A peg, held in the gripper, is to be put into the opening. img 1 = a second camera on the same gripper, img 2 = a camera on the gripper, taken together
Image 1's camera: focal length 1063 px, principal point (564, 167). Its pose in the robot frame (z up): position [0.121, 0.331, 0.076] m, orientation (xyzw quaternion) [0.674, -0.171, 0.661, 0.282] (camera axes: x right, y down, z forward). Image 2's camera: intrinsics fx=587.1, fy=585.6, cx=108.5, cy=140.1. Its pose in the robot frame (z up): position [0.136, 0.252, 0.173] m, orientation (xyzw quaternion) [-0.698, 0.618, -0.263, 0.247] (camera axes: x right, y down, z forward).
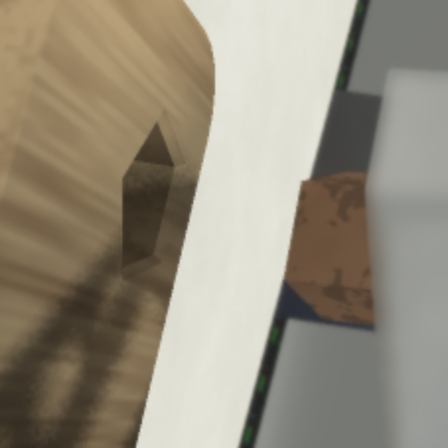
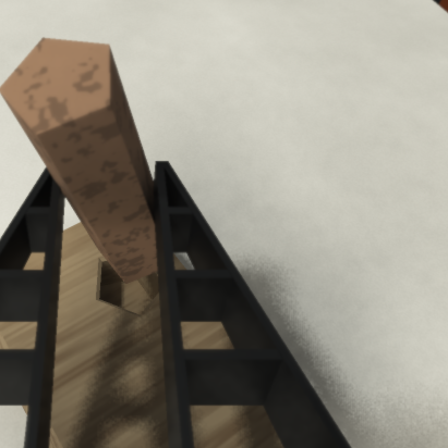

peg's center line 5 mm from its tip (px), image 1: (363, 244)
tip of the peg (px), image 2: (136, 246)
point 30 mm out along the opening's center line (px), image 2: (141, 215)
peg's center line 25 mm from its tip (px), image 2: (115, 201)
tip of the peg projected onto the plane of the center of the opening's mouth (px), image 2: (129, 289)
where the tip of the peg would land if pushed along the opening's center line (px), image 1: (144, 212)
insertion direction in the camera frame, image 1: [-0.99, -0.15, -0.03]

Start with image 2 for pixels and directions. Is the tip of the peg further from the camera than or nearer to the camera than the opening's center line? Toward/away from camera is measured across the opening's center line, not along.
nearer

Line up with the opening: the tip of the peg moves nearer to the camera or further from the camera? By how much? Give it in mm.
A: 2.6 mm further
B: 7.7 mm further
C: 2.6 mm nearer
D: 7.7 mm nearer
A
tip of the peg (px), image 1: (324, 240)
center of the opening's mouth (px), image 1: (153, 198)

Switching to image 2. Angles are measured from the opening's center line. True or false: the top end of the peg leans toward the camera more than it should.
True

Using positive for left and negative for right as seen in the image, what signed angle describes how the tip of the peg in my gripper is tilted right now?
-13.5°

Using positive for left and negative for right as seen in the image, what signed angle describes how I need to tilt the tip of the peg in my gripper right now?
13.5°
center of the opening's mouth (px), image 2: (129, 280)
